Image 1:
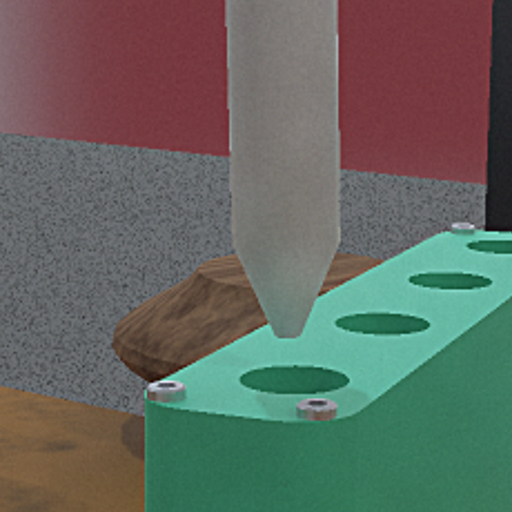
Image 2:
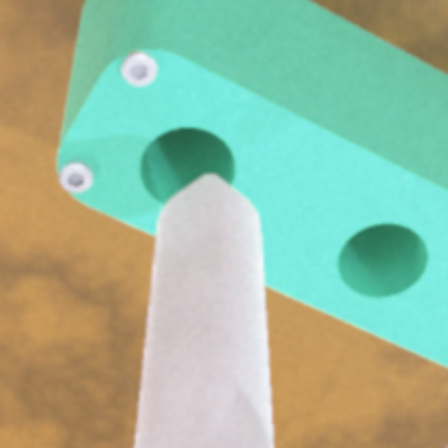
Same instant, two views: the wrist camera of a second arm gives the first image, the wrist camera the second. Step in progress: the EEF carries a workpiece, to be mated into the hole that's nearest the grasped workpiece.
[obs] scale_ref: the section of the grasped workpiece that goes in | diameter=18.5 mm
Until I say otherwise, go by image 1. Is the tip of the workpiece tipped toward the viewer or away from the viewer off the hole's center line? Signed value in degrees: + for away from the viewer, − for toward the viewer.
3

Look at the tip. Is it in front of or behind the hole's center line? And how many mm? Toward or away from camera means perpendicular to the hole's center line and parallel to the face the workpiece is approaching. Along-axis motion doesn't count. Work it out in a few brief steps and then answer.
Image 1: tip at (288, 334), hole at (294, 379)
Image 2: tip at (210, 184), hole at (187, 169)
Let g be the gap along the axis, d the offset away from image 1's camera, and s the offset to the right in image 1
s ≈ -1.2 mm
In image 1 it looks 7.7 mm out along the axis: 0.97 g + 0.26 d = 7.7
In image 2 it looks 4.2 mm across the axis (right is positive): 0.99 d - 0.15 s = 4.2
Solving: g = 6.8 mm, d = 4.1 mm
So: 4.1 mm behind

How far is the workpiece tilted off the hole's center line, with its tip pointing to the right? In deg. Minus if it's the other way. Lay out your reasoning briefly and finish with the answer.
Tip at (288, 334)
50 mm back along its center line: (282, 47)
If it were straight, that would be at (292, 46)
The difference has a component of 9.4 px to the left
At about 5.97 px/mm, that's 9.4 / 5.97 = 1.6 mm
Its tail end leans asin(1.6 / 50) = 2° that way, so its tip points to the right
So: 2
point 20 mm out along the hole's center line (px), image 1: (296, 265)
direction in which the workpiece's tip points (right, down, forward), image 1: [0.00, 0.97, 0.23]
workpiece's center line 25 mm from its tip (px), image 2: (208, 255)
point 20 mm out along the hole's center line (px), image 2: (189, 225)
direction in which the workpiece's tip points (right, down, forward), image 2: [0.01, -0.47, 0.88]
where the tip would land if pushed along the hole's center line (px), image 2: (208, 166)
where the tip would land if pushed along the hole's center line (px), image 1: (287, 373)

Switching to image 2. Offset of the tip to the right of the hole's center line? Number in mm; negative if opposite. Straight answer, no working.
4.2

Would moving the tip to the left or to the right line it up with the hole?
left
